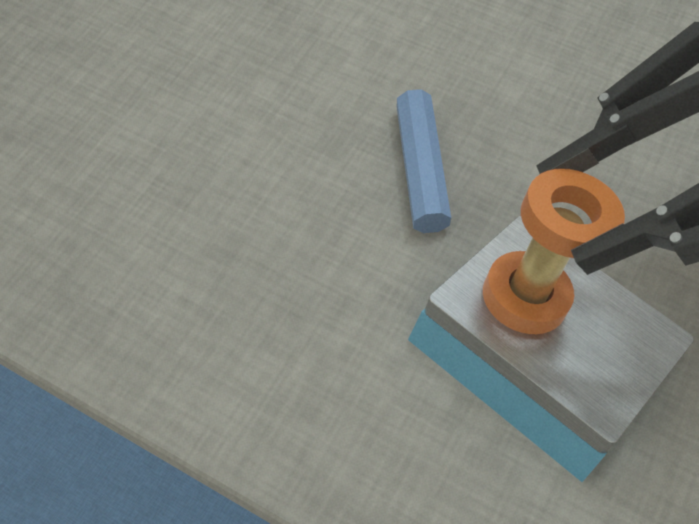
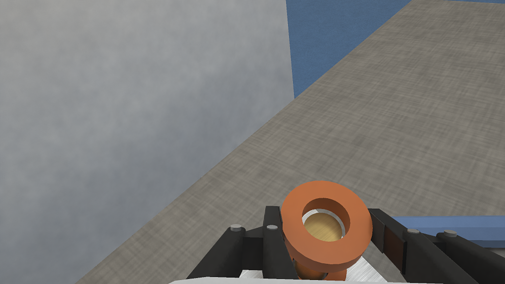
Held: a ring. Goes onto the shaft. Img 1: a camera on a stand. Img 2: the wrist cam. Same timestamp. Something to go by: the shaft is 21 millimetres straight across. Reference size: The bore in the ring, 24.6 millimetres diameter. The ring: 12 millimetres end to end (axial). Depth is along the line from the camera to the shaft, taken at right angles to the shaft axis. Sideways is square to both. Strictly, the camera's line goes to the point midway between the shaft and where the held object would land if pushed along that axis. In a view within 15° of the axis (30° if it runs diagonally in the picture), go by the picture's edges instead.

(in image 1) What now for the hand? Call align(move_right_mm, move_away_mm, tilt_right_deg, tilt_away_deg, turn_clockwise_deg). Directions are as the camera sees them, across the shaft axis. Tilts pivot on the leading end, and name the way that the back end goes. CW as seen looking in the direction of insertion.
align(-1.0, 0.1, 0, 0, 0)
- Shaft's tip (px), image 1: (563, 223)
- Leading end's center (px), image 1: (567, 221)
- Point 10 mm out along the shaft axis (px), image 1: (571, 209)
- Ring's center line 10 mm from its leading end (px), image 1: (574, 207)
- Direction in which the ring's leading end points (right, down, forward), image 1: [-0.14, 0.62, 0.77]
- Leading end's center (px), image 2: (322, 229)
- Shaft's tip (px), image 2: (322, 229)
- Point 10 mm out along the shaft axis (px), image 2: (325, 221)
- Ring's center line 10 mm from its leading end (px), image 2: (325, 220)
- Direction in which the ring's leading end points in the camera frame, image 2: [0.00, 0.65, 0.76]
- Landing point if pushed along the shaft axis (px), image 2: (321, 231)
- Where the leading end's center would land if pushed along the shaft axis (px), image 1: (565, 224)

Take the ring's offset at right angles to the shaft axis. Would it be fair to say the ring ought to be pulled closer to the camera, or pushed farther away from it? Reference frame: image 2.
pushed

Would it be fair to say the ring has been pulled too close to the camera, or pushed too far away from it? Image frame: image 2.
pulled
